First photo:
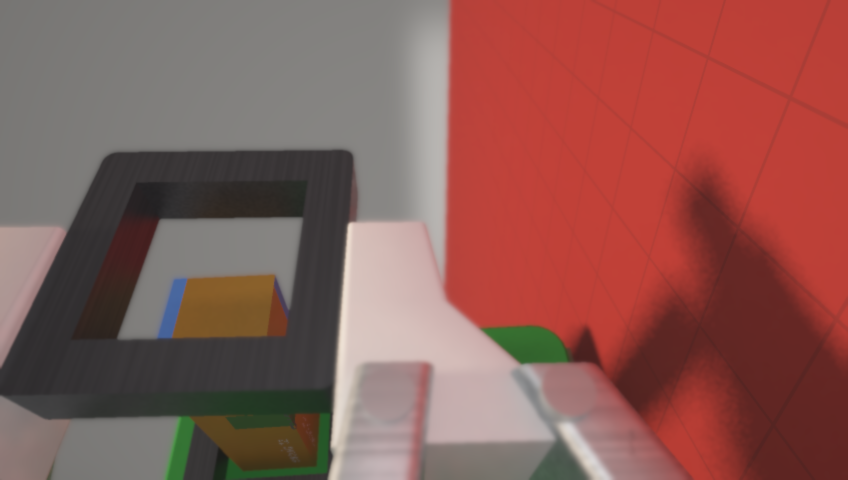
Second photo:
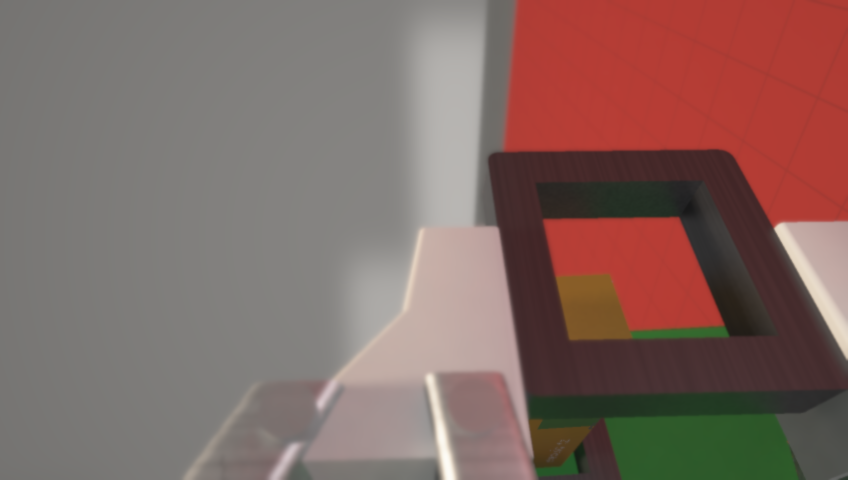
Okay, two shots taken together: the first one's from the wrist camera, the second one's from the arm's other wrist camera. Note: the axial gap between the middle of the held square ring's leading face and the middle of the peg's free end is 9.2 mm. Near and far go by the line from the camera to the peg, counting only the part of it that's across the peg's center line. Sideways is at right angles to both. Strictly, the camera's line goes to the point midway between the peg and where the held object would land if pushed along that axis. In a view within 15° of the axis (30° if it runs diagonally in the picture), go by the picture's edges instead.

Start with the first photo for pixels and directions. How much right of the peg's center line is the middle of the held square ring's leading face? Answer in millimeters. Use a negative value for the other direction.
+3
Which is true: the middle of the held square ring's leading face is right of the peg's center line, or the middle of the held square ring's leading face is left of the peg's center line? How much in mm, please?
3 mm right
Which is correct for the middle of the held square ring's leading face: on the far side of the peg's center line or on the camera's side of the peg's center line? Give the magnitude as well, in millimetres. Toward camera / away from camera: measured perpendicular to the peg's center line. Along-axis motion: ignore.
2 mm to the camera's side
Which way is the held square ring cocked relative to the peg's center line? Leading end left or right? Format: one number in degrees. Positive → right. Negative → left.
+1.1
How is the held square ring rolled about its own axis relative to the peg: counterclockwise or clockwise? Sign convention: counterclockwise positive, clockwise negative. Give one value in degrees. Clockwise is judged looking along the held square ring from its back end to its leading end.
-2.1
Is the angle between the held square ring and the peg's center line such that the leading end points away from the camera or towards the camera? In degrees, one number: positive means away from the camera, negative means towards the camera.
+1.5
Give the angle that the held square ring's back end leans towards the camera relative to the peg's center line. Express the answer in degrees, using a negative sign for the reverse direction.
+1.5
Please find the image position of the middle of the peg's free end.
(215, 320)
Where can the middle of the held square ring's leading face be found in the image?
(222, 285)
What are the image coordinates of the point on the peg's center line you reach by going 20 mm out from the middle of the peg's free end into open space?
(158, 227)
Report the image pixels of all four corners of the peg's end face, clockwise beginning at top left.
(173, 278), (275, 273), (262, 367), (146, 373)
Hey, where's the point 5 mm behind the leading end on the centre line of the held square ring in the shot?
(209, 262)
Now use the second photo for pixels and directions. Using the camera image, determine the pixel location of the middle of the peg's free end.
(573, 320)
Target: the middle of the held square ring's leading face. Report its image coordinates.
(622, 285)
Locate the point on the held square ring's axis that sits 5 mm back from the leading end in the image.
(636, 262)
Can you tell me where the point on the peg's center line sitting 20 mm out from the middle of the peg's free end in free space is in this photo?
(618, 227)
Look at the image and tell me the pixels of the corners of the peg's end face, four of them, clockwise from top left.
(511, 278), (609, 273), (642, 367), (531, 373)
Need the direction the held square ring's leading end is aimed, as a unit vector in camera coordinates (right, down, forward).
[-0.01, 0.60, 0.80]
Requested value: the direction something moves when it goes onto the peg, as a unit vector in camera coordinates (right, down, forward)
[-0.01, 0.62, 0.78]
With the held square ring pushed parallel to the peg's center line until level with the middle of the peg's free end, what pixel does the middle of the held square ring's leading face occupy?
(601, 322)
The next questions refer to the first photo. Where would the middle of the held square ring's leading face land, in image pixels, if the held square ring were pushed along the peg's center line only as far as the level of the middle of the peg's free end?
(242, 322)
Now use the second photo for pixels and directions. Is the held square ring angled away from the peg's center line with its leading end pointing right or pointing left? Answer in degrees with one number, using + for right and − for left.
-1.0
